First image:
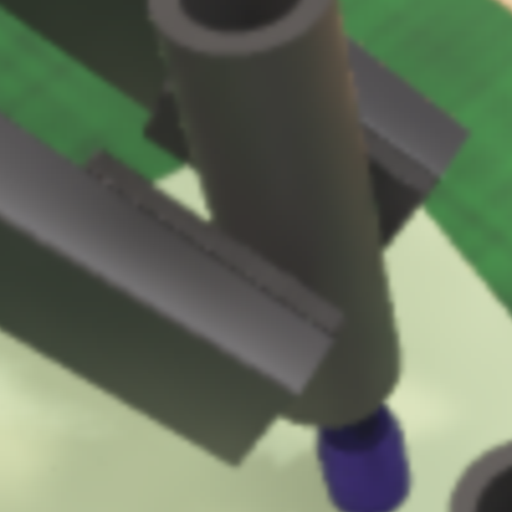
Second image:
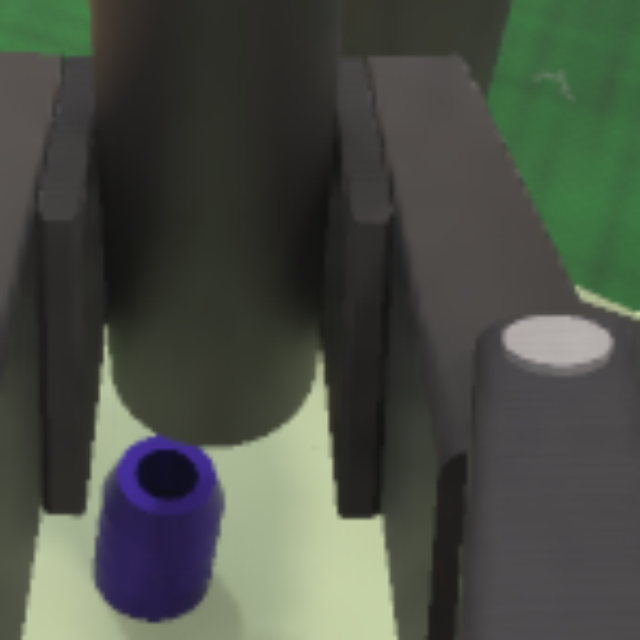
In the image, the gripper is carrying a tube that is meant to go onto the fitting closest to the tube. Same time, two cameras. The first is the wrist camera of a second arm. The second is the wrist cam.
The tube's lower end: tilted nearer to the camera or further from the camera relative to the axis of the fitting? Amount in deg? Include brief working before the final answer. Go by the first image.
If it were straight, the tube would be seen about 30° from end-on
It's seen about 37° from end-on
Its top leans 37 - 30 = 7° further from the camera, so its lower end points nearer to the camera
So: 7° nearer
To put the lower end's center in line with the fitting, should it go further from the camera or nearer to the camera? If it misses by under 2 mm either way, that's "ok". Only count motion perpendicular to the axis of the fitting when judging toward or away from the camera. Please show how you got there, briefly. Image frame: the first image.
The first image: lower end at (329, 369), fitting at (355, 422)
The second image: lower end at (213, 362), fitting at (166, 474)
Let g be the gap along the axis, d the offset away from the first image's camera, and s the offset to the right in the first image
s ≈ -1.3 mm
In the first image it looks 5.2 mm out along the axis: 0.48 g + 0.88 d + 0.01 s = 5.2
In the second image it looks 7.8 mm out along the axis: 0.56 g - 0.59 d + 0.58 s = 7.8
Solving: g = 13.7 mm, d = -1.5 mm
So: ok
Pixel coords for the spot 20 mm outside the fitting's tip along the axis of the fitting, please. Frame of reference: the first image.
(331, 316)
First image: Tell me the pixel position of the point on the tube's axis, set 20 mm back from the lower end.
(297, 228)
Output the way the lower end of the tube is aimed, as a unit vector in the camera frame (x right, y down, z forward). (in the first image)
[0.02, 0.62, 0.79]
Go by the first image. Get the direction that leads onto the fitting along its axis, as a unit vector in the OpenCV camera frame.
[0.00, 0.52, 0.85]
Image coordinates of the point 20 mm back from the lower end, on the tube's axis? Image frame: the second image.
(215, 176)
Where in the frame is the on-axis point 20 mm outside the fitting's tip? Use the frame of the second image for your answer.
(193, 299)
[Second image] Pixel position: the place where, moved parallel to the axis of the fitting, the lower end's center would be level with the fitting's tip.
(194, 476)
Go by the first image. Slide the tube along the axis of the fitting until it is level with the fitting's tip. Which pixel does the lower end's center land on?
(345, 437)
